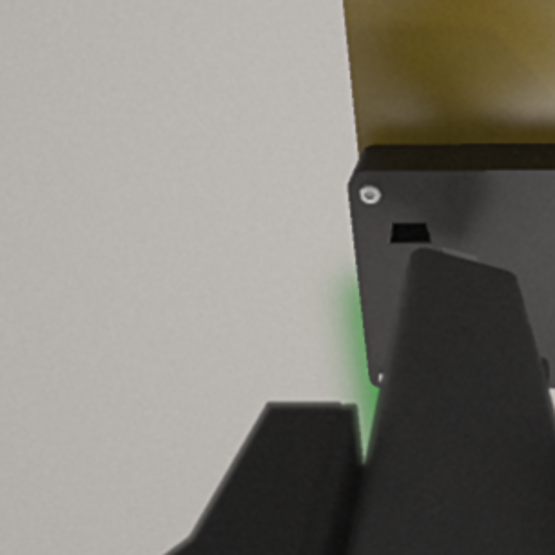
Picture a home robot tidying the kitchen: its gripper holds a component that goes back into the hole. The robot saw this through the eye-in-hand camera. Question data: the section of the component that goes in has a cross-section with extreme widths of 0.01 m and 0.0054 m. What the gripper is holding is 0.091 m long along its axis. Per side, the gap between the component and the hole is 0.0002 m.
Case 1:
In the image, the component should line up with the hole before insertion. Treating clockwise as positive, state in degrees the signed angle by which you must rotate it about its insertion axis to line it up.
-18°
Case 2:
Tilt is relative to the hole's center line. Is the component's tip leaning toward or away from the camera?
It's leaning away from the camera.
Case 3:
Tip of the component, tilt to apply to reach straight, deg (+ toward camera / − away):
12°
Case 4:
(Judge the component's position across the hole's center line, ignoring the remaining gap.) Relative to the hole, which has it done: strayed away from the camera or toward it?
away
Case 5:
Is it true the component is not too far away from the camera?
No
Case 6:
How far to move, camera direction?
1.7 mm toward the camera.
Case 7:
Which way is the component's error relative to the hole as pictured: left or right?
Right
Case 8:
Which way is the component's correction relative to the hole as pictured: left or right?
Left
